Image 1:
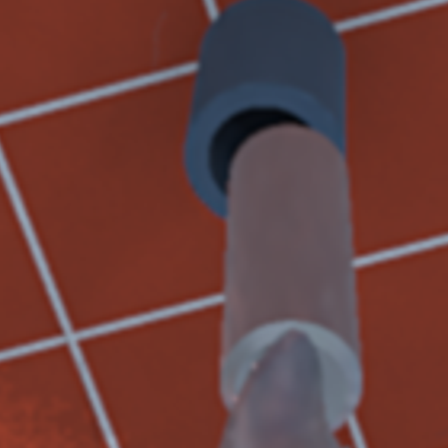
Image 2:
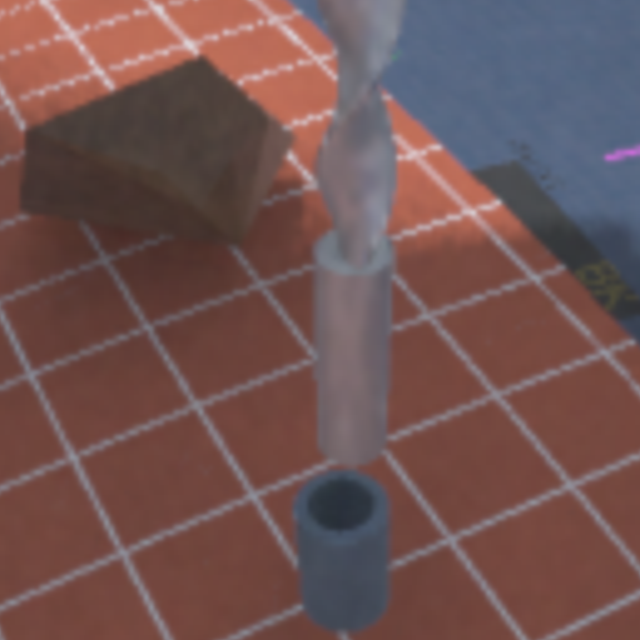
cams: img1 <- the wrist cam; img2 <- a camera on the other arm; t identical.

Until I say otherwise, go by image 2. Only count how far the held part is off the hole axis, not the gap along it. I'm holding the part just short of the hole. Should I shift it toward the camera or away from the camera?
I should shift it toward the camera.
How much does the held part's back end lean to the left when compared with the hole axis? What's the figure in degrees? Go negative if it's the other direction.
-2
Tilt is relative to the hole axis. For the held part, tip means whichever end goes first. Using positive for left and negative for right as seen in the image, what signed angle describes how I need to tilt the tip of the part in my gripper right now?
-2°
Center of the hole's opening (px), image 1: (264, 158)
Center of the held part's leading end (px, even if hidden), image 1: (288, 175)
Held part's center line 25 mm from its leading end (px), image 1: (290, 283)
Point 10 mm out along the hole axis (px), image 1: (261, 196)
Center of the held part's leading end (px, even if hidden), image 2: (351, 445)
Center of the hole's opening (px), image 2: (341, 504)
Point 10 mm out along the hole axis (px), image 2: (339, 468)
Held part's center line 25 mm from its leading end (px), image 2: (353, 342)
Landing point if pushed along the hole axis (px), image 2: (353, 488)
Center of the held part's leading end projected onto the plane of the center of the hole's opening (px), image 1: (291, 131)
